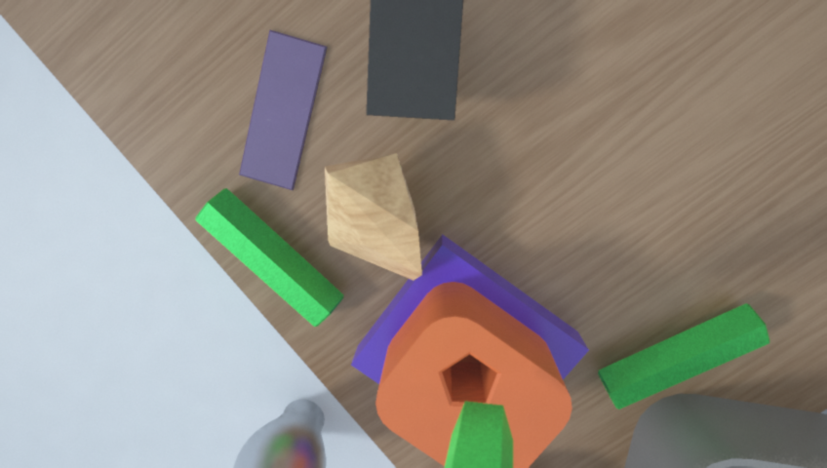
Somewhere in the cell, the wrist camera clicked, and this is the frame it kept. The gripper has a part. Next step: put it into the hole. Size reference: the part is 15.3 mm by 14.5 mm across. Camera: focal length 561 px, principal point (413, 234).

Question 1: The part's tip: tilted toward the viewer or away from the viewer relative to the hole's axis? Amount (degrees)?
away, 6°

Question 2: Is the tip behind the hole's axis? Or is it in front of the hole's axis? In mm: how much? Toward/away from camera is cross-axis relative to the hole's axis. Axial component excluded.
behind, 0.5 mm

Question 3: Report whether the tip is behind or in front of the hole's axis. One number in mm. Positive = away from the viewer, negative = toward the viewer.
0.5

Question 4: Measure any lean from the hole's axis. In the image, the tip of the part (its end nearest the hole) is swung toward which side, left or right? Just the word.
right

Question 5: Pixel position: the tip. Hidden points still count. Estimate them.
(483, 426)

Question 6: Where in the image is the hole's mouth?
(469, 382)

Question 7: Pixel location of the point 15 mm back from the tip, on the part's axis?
(479, 458)

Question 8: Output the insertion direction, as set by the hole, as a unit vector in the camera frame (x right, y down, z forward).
[0.05, -0.22, 0.97]

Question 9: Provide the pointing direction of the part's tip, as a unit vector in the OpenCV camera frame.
[0.17, -0.14, 0.98]

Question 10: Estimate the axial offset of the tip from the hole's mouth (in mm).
22.4 mm

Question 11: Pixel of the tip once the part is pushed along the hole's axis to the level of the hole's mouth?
(477, 383)

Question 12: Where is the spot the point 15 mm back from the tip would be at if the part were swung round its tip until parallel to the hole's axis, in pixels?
(487, 463)

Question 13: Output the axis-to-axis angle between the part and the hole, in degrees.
9°
